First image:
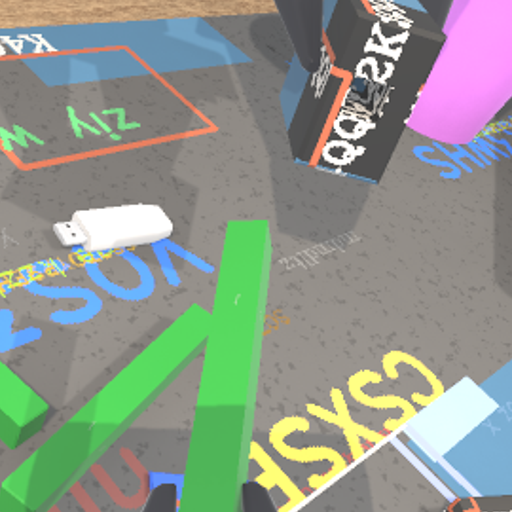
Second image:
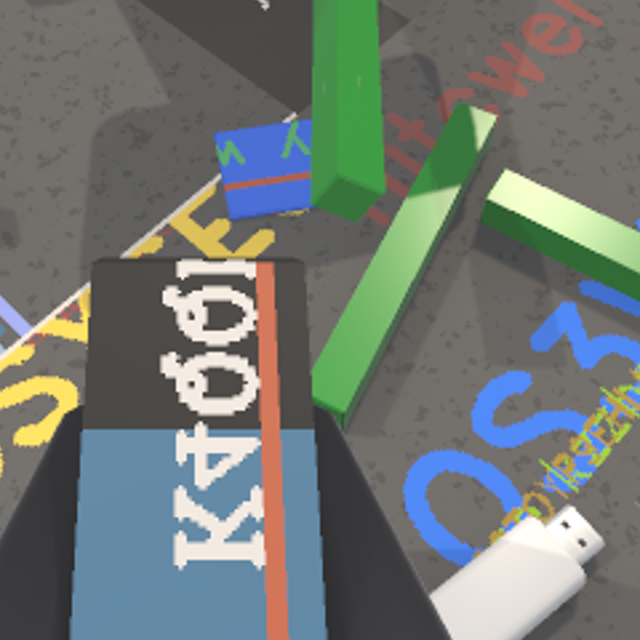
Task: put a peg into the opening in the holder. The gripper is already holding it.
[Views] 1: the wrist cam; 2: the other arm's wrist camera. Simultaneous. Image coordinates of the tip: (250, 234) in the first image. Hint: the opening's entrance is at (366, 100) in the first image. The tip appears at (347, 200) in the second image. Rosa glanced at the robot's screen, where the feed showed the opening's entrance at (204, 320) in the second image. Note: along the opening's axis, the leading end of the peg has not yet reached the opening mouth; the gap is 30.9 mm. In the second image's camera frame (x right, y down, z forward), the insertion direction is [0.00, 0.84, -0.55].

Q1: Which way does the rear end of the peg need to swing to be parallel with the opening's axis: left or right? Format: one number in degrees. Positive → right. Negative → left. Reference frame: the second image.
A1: -4

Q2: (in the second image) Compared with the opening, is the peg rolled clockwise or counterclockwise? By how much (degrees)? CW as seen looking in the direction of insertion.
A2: 25° counterclockwise

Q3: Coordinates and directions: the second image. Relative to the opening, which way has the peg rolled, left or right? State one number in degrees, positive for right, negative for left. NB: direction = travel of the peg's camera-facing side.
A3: 25

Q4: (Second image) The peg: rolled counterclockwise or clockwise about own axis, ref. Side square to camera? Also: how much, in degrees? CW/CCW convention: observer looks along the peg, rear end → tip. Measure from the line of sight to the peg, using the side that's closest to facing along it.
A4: 32° counterclockwise

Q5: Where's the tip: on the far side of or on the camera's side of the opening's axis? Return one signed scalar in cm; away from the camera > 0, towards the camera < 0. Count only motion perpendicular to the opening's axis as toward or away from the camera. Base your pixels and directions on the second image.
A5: 2.7

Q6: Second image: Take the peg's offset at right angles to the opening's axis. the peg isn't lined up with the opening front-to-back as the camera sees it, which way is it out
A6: back, away from the camera

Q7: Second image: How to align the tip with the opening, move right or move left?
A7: Left

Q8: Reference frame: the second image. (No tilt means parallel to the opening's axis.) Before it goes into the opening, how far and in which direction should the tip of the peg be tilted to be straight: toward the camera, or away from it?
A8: 13° away from the camera

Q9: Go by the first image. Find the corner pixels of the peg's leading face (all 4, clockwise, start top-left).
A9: (230, 221), (266, 220), (270, 246), (235, 247)

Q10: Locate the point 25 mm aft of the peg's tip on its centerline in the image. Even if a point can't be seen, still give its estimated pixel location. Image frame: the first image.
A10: (238, 319)

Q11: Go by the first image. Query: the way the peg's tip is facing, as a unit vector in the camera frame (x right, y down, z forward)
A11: [0.12, -0.70, 0.70]

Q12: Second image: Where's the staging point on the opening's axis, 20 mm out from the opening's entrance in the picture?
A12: (204, 179)

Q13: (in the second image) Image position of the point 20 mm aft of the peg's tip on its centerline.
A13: (346, 112)

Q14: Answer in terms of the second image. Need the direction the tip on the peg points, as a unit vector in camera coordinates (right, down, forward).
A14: [-0.09, 0.70, -0.71]

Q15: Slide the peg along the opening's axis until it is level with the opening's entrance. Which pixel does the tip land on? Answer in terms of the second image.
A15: (363, 391)

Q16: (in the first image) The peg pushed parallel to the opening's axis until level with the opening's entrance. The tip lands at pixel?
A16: (243, 169)
